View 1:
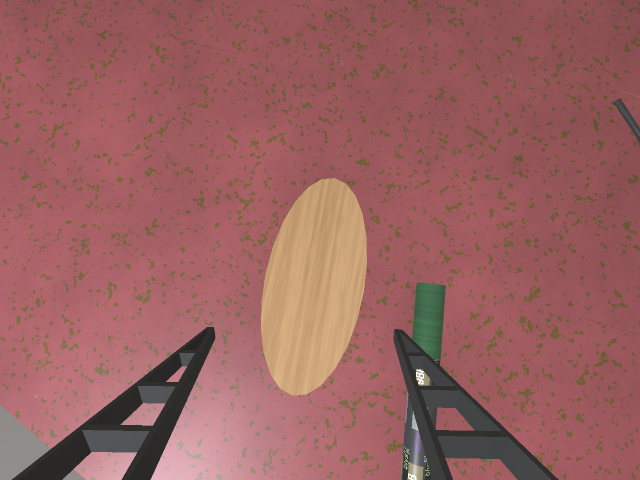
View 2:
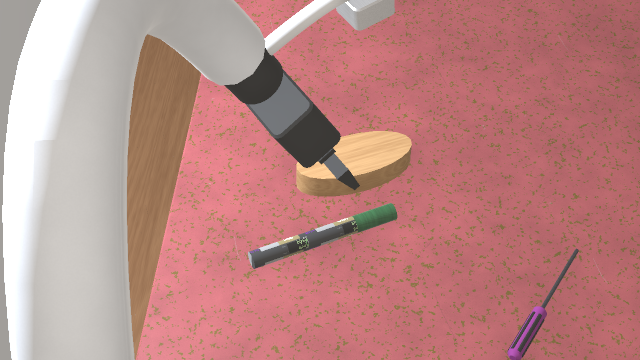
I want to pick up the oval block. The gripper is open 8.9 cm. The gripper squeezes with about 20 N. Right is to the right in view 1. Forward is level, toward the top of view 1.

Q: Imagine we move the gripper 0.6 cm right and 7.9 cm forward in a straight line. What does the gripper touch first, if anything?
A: Nothing
